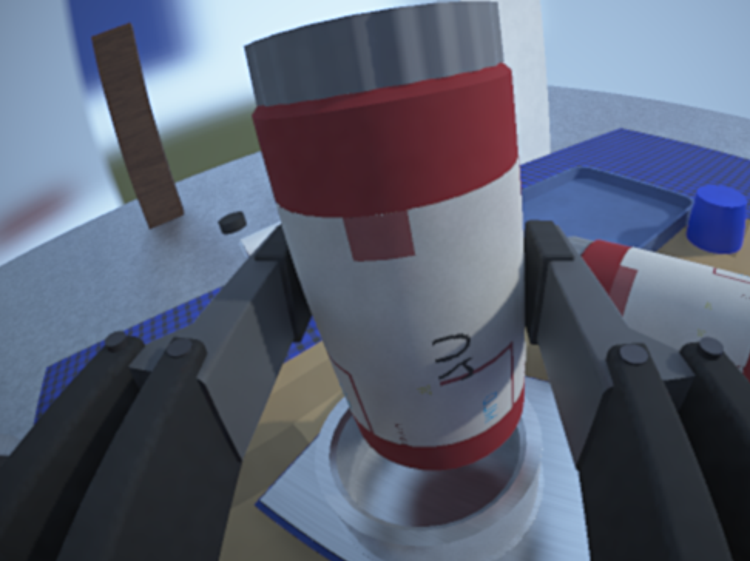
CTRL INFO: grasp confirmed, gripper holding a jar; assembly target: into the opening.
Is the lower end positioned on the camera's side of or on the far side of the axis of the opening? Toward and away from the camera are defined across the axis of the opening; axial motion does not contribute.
Far side
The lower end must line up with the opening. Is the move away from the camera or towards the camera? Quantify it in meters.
Towards, 0.0065 m
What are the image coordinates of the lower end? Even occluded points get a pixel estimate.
(439, 402)
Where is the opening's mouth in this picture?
(425, 440)
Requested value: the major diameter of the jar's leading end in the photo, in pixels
155 px
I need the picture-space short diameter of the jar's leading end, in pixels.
117 px
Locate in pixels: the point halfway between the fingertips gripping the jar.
(416, 262)
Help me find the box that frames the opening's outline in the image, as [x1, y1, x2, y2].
[334, 373, 520, 524]
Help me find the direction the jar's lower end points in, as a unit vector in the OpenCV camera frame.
[0.13, 0.87, 0.48]
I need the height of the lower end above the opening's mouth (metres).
0.0104 m
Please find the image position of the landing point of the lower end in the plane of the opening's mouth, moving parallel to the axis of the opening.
(443, 420)
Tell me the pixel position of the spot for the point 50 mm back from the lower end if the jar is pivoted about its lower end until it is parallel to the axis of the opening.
(414, 276)
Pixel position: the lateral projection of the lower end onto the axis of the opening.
(420, 422)
